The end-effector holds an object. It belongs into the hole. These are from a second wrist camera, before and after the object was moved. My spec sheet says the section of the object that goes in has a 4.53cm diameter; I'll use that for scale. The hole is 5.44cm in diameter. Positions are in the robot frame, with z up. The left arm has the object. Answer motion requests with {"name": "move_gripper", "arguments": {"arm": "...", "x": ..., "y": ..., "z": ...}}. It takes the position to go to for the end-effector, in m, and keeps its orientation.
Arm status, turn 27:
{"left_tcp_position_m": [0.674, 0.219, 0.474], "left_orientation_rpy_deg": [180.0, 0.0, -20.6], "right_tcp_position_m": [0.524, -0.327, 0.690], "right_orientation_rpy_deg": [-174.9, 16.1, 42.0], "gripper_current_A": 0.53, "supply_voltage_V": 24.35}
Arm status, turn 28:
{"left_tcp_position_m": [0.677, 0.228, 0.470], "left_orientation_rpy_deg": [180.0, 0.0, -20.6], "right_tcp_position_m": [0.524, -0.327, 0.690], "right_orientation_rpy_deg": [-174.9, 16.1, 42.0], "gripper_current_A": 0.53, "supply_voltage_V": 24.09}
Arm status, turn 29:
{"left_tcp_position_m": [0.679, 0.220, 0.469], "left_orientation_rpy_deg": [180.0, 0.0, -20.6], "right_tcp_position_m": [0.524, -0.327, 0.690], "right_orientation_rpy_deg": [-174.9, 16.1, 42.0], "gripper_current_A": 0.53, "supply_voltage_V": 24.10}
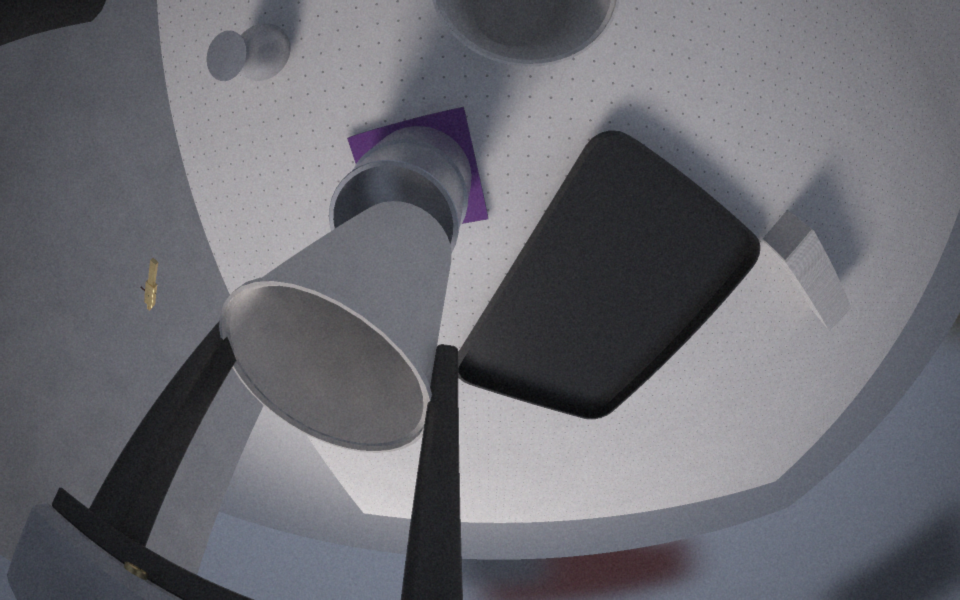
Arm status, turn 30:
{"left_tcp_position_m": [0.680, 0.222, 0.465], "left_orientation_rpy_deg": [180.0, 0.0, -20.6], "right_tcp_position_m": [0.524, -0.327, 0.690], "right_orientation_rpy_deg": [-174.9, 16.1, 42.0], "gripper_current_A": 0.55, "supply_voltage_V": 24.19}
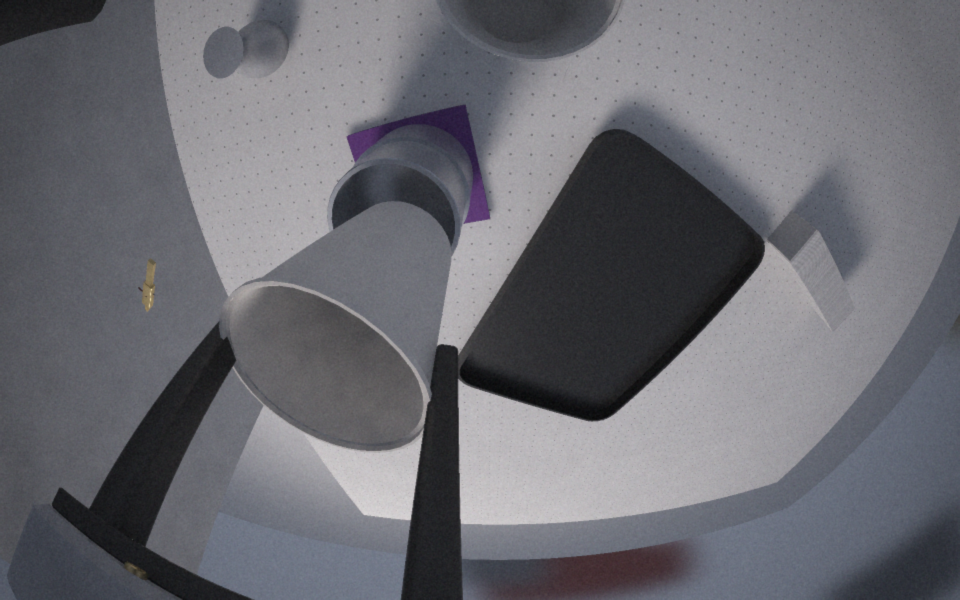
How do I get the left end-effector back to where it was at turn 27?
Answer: {"name": "move_gripper", "arguments": {"arm": "left", "x": 0.674, "y": 0.219, "z": 0.474}}
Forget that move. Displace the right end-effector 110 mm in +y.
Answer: {"name": "move_gripper", "arguments": {"arm": "right", "x": 0.524, "y": -0.217, "z": 0.690}}
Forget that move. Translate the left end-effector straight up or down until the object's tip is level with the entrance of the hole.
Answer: {"name": "move_gripper", "arguments": {"arm": "left", "x": 0.680, "y": 0.222, "z": 0.461}}
